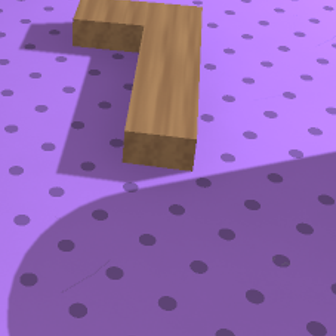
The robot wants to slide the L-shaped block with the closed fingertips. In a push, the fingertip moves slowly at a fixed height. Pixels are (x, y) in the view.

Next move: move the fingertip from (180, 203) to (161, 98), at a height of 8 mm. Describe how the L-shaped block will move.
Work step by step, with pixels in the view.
In the view, it goes mostly up.
The center of mass is at (153, 61).
The push's line passes through the center of mass.
Pushing up, through the center of mass, slides it with almost no turn.
Answer: It slides along with almost no turn.
